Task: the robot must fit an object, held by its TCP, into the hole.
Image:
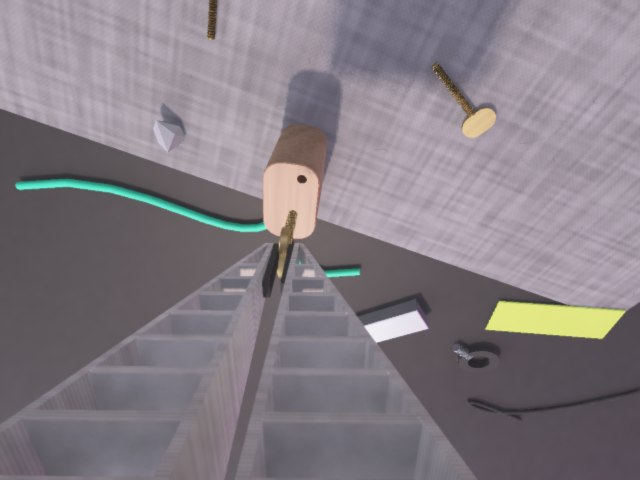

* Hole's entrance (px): (301, 179)
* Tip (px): (292, 214)
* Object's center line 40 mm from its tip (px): (283, 254)
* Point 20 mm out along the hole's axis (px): (295, 202)
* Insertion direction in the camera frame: [0.09, -0.63, 0.77]
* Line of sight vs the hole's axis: 30.5°
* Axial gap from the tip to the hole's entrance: 24 mm
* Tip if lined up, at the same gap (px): (294, 207)
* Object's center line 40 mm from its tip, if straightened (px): (274, 282)
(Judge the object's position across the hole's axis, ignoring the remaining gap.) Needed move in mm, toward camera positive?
4 mm
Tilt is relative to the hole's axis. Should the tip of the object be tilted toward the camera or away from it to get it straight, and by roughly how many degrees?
Toward the camera, 17.2°
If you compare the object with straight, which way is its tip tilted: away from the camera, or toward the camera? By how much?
Away from the camera, 17.2 degrees
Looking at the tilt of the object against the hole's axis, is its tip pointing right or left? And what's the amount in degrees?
Left, 0.4°
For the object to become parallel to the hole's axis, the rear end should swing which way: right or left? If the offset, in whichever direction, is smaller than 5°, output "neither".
neither
